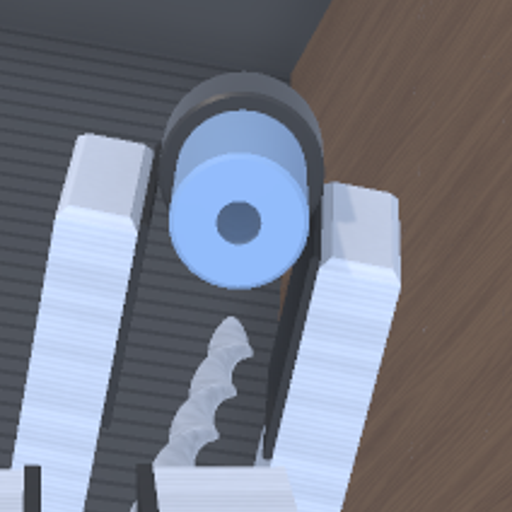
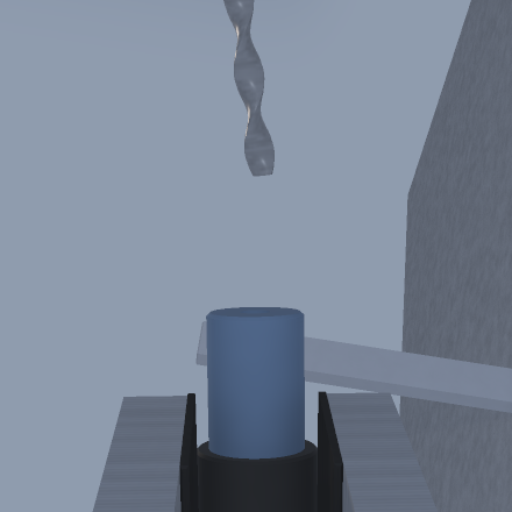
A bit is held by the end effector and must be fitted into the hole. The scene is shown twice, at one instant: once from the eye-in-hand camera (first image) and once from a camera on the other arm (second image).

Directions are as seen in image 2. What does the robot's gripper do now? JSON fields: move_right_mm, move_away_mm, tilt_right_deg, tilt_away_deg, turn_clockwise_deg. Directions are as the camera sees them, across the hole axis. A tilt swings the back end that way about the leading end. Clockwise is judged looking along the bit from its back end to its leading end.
{"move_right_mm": -1.0, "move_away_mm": 4.2, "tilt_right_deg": 7, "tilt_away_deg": 3, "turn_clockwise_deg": 0}
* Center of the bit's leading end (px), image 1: (236, 335)
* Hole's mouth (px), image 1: (238, 223)
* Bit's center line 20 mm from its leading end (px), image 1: (190, 441)
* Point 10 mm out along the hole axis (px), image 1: (237, 259)
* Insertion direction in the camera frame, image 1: [0.07, -0.36, 0.93]
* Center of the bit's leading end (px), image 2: (262, 175)
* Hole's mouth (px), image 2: (255, 311)
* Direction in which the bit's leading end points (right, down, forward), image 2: [0.14, 0.97, 0.20]
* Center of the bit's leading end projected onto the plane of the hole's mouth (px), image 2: (264, 315)
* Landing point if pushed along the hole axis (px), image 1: (239, 276)
